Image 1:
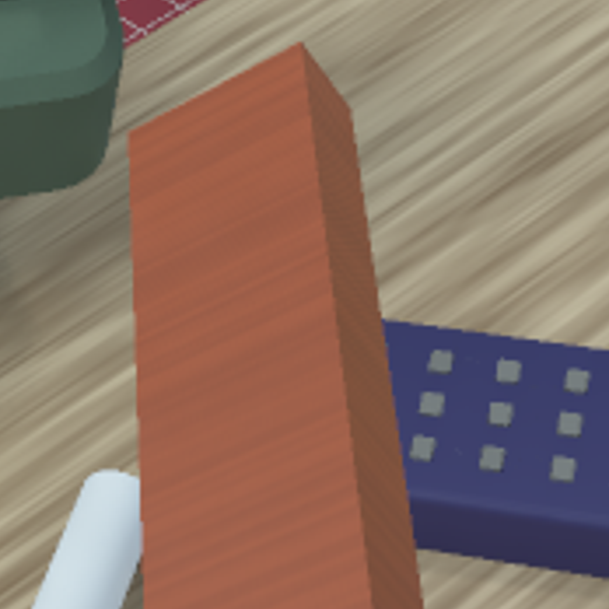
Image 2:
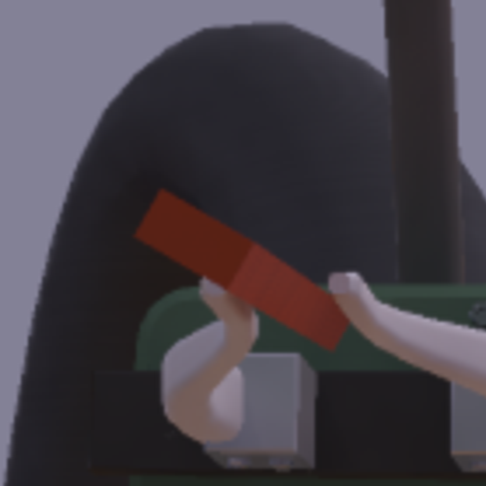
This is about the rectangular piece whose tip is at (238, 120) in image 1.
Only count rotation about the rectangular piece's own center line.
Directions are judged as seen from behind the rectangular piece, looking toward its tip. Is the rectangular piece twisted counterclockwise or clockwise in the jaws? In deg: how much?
counterclockwise, 30.1°
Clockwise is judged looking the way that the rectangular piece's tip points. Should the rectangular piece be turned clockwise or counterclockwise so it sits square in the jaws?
clockwise
